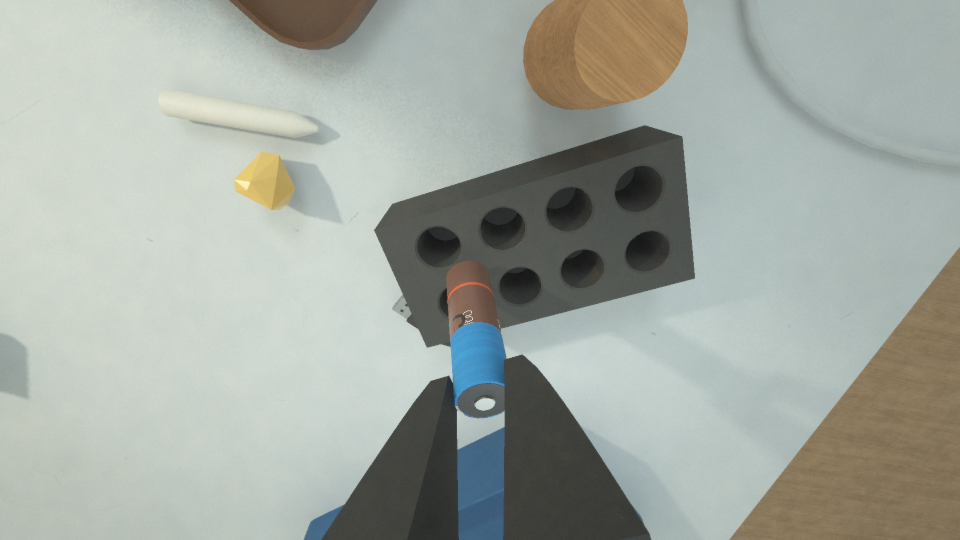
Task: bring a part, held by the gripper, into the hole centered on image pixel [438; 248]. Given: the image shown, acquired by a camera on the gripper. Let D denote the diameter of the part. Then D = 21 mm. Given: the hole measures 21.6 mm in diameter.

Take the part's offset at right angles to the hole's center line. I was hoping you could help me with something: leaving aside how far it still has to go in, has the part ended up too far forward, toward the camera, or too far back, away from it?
back
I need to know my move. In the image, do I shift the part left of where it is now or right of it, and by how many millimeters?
Left of it, 16.0 mm
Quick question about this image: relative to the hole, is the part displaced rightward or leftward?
It's displaced rightward.
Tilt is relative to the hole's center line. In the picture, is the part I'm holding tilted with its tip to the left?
Yes
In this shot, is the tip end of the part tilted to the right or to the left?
It's tilted to the left.
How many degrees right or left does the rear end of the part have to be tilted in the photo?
8° left.
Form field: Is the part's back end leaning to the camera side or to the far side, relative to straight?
The back end leans 10° to the far side.
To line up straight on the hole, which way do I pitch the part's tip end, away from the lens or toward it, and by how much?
Away from the lens, 10°
